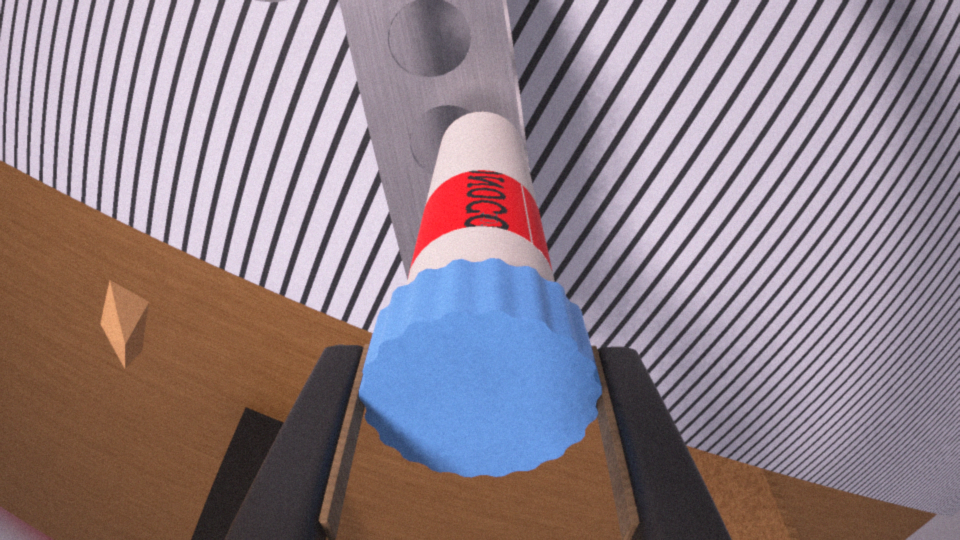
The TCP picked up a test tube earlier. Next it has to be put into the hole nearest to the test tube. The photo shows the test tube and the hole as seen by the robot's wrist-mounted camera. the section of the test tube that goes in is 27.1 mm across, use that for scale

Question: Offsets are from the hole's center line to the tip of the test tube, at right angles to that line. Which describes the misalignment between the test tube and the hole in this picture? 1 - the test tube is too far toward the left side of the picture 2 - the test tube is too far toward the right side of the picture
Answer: 2
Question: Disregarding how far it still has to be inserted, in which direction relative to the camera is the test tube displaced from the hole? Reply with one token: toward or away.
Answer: toward
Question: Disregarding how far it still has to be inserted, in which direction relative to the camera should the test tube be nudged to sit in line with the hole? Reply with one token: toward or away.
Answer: away
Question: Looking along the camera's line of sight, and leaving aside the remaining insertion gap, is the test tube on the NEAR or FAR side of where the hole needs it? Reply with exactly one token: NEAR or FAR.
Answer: NEAR
